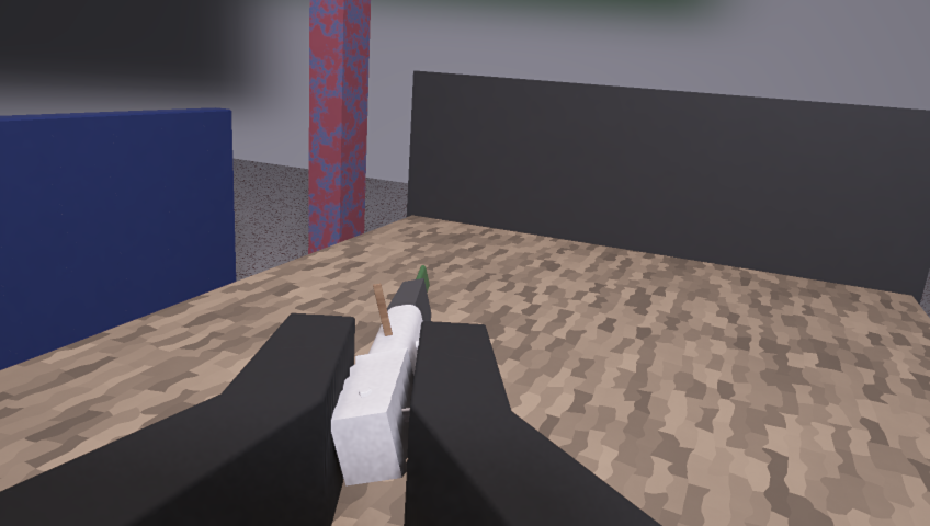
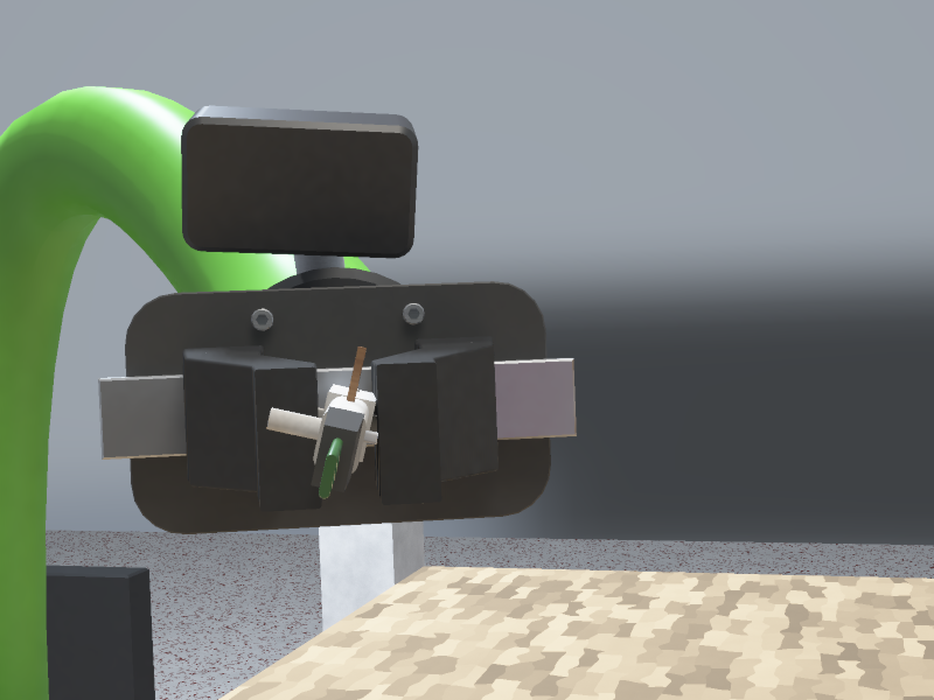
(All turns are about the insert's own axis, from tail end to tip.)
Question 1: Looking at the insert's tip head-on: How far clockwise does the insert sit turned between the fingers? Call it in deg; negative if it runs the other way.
14.7
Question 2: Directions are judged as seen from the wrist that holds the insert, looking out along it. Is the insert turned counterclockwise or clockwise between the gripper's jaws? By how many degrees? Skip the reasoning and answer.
Counterclockwise, 14.7°
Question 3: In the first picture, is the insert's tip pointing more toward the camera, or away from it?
Away
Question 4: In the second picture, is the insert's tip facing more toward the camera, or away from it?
Toward
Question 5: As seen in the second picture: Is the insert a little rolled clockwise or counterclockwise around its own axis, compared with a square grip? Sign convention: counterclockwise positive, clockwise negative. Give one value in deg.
-14.7
